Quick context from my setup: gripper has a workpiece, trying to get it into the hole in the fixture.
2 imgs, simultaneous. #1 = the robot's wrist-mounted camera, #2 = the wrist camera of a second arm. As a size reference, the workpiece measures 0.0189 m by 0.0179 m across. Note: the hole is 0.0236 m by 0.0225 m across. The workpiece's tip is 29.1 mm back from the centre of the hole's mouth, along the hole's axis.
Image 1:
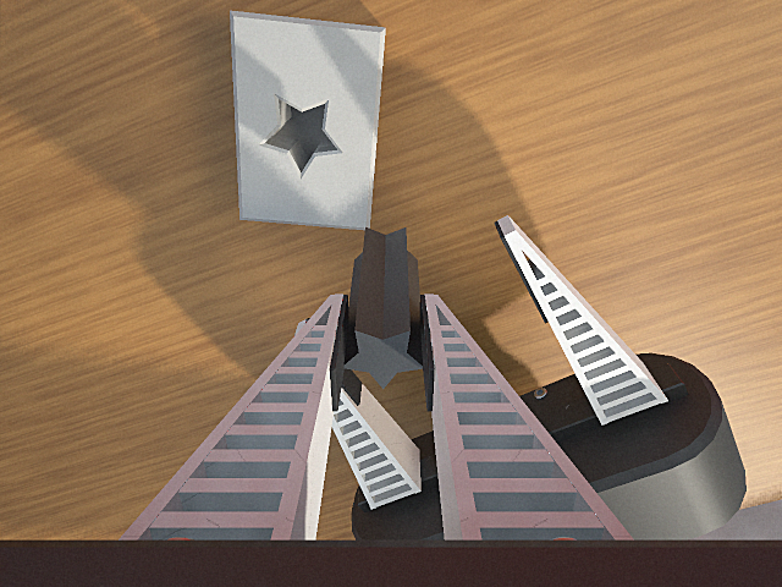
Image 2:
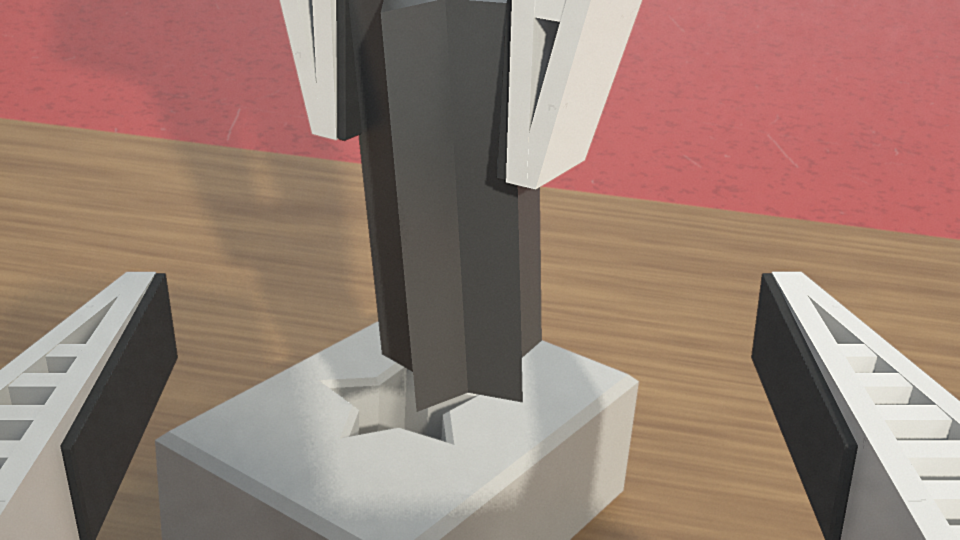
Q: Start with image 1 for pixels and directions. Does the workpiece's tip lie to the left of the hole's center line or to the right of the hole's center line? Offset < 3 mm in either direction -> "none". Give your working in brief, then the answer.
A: Tip at [385, 251], hole at [301, 134]
Gap along the axis ≈ 29.1 mm
Pushed straight in, it lands at [385, 219]
Its miss has a component of 80.2 px right
Scale that way ≈ 3.0 px/mm
Offset = 80.2 / 3.0 = 26.7 mm
=> Right
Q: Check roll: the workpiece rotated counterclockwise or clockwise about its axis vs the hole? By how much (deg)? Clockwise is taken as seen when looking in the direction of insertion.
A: Counterclockwise, 5°
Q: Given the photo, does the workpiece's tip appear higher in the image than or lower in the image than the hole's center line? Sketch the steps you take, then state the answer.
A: Tip at [385, 251], hole at [301, 134]
Gap along the axis ≈ 29.1 mm
Pushed straight in, it lands at [385, 219]
Its miss has a component of 84.8 px toward the bottom of the picture
Scale that way ≈ 2.99 px/mm
Offset = 84.8 / 2.99 = 28.4 mm
=> Lower
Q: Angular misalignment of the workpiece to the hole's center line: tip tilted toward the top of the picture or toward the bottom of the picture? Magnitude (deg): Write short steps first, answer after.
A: Tip at [385, 251]
30 mm back along its center line: [384, 315]
If it were straight, that would be at [387, 298]
The difference has a component of 17.3 px toward the bottom of the picture
At about 3.63 px/mm, that's 17.3 / 3.63 = 4.8 mm
Its back end leans asin(4.8 / 30) = 9° that way, so its tip points toward the top of the picture
=> Up, 9°
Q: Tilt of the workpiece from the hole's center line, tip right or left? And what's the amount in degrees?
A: Right, 1°
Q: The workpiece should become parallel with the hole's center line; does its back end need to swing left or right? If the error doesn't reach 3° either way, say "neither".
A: neither
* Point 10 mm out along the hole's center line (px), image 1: [296, 140]
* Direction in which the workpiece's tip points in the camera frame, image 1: [0.01, -0.59, 0.81]
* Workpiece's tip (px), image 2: [464, 363]
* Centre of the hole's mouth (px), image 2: [402, 399]
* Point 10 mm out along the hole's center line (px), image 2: [404, 343]
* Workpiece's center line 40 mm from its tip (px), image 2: [444, 30]
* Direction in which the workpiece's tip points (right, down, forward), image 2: [0.04, 0.84, 0.54]
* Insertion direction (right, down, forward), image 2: [-0.06, 0.90, 0.43]
